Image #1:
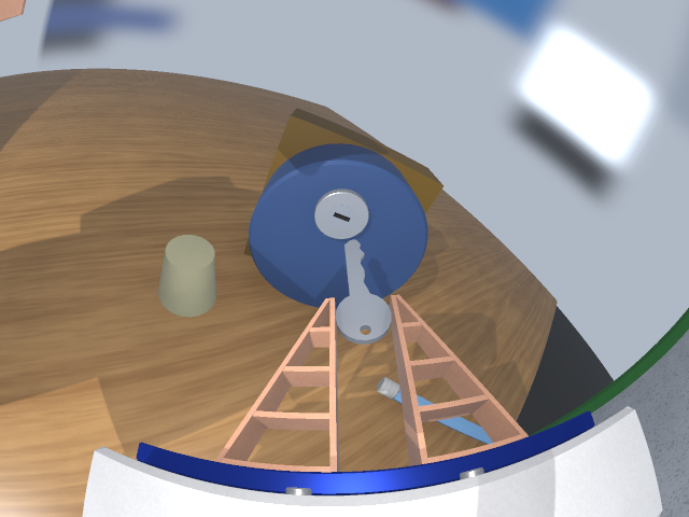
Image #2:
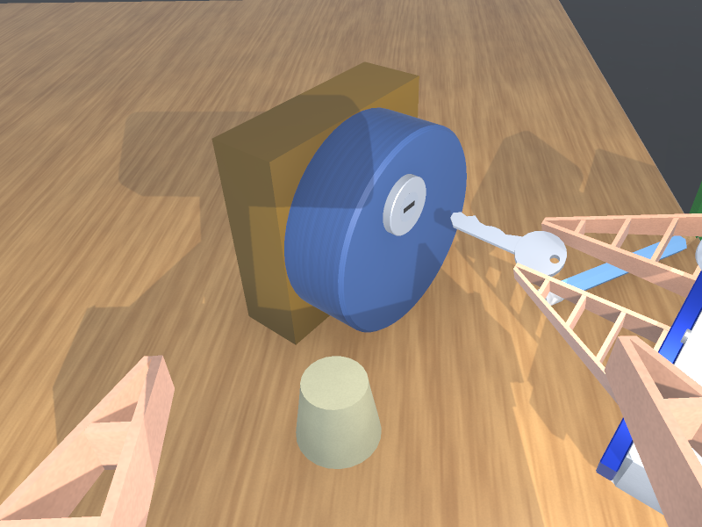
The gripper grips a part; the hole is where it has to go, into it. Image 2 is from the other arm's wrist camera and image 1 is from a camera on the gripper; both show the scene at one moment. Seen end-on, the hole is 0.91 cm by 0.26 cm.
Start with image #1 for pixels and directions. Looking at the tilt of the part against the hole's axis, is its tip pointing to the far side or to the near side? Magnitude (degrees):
near side, 7°
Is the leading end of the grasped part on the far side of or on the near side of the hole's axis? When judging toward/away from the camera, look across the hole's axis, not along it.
far side
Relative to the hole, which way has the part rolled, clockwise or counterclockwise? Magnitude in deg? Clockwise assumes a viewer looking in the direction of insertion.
counterclockwise, 27°
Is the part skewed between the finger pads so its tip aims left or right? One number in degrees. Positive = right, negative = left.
-2
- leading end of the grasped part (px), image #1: (353, 241)
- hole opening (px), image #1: (341, 217)
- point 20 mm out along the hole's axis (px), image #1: (343, 238)
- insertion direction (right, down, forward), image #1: [-0.05, -0.62, 0.78]
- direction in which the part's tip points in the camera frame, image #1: [-0.07, -0.72, 0.69]
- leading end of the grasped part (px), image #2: (452, 216)
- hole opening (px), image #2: (409, 206)
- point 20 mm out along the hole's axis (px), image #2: (446, 221)
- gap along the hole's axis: 20 mm
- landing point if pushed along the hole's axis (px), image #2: (415, 201)
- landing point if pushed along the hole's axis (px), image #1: (350, 220)
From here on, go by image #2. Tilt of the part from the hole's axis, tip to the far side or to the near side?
near side
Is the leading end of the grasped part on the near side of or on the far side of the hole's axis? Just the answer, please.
far side
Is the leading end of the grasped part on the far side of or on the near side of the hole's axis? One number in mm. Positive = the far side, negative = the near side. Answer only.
+4
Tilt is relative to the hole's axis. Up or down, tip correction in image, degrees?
Down 2°
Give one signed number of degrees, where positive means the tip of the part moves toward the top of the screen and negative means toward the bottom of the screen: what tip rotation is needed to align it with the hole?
-2
